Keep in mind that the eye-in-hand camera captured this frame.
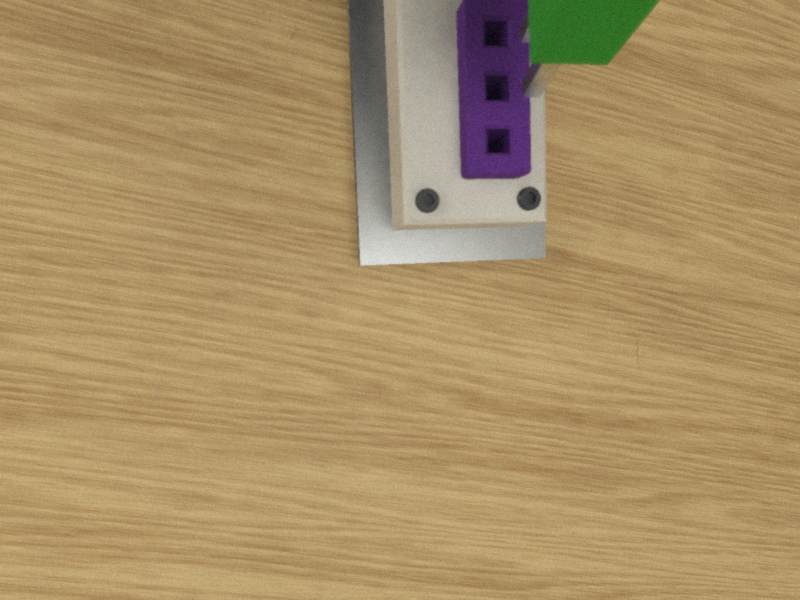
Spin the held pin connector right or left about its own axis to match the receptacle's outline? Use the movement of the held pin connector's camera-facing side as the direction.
Right
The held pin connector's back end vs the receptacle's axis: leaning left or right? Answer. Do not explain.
Left
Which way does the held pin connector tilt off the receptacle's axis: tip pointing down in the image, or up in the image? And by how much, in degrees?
Down, 10°
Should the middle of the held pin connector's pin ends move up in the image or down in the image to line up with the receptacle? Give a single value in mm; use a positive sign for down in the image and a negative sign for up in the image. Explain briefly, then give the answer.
Tip at (529, 34), receptacle at (498, 86)
Gap along the axis ≈ 9.3 mm
Pushed straight in, it lands at (512, 53)
Its miss has a component of 34.2 px up in the image
Scale that way ≈ 4.52 px/mm
Offset = 34.2 / 4.52 = 7.6 mm
Answer: 7.6
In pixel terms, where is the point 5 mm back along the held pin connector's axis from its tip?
(536, 18)
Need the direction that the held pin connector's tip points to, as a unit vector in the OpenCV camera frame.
[-0.05, 0.10, 0.99]
